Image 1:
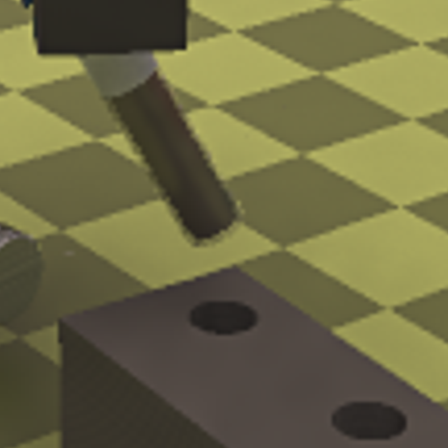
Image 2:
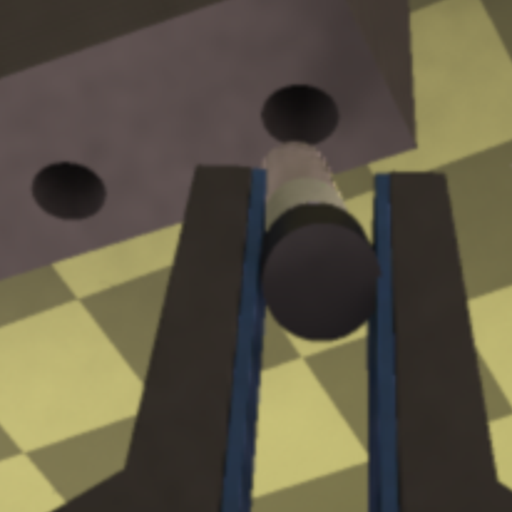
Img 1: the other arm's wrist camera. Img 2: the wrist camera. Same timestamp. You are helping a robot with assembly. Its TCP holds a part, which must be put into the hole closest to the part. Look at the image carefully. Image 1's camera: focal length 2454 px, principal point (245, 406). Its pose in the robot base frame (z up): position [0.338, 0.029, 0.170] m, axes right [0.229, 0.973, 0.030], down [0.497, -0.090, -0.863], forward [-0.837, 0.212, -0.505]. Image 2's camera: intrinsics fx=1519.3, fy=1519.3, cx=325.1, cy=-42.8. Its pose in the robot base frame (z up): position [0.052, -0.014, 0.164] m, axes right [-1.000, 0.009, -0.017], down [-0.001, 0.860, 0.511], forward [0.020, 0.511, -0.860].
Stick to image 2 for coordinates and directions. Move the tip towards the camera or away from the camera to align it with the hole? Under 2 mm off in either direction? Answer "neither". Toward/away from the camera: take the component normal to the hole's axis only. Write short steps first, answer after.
Image 2: tip at (293, 176), hole at (300, 115)
Image 1: tip at (217, 229), hole at (223, 317)
Let g be the gap along the axis, d the offset away from image 2's camera, and s the offset to the right in image 2
s ≈ -0.4 mm
In image 2 it looks 6.9 mm out along the axis: 0.6 g + 0.8 d = 6.9
In image 1 it looks 11.2 mm out along the axis: 0.88 g + 0.08 d + 0.47 s = 11.2
Solving: g = 13.0 mm, d = -1.2 mm
Answer: neither

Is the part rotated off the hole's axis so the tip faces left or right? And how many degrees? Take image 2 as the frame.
left, 3°

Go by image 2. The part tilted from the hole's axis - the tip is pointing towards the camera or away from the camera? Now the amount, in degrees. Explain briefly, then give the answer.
If it were straight, the part would be seen about 39° from end-on
It's seen about 11° from end-on
Its back end leans 39 - 11 = 28° towards the camera, so its tip points away from the camera
Answer: away, 28°
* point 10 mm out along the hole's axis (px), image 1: (225, 249)
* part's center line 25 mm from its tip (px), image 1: (124, 71)
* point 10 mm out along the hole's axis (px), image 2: (297, 167)
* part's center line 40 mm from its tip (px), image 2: (315, 257)
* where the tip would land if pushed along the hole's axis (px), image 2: (297, 107)
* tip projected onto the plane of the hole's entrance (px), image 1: (214, 318)
